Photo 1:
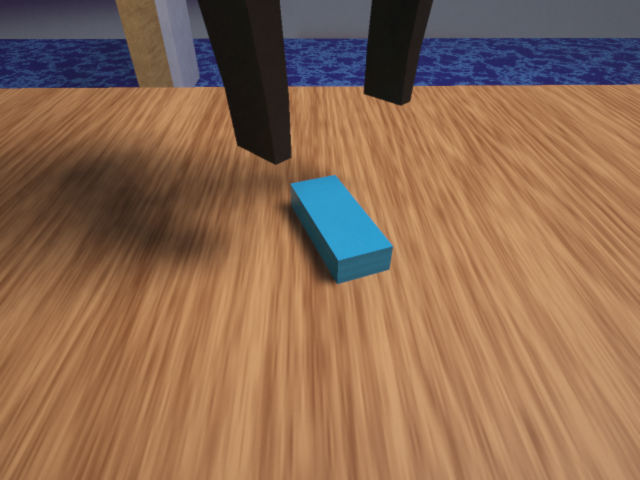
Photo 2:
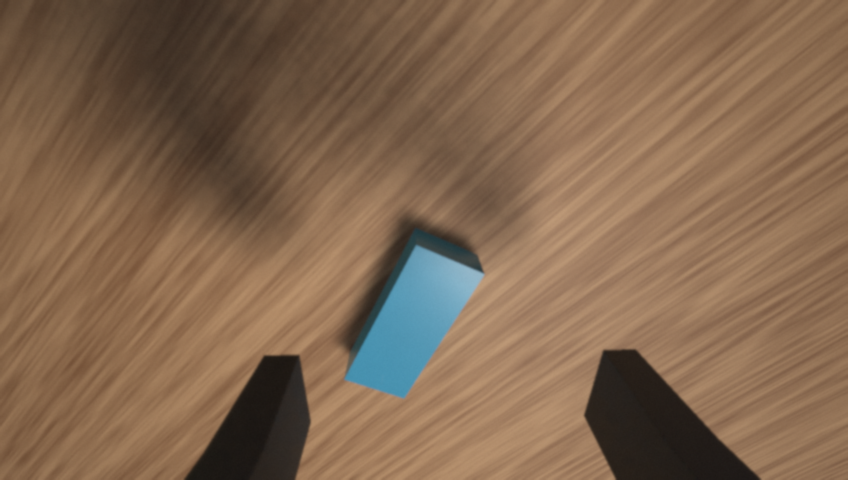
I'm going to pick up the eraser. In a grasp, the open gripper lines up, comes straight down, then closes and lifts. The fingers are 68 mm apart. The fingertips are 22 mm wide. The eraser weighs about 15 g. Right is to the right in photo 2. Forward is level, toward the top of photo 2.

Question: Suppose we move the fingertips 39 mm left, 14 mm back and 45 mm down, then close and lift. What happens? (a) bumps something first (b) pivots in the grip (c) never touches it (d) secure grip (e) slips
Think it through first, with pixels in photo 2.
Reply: Open fingertips: (233, 320) and (423, 318)
Their height above the table: 3 mm
Way in: a finger hits the eraser at (448, 309).
Answer: a
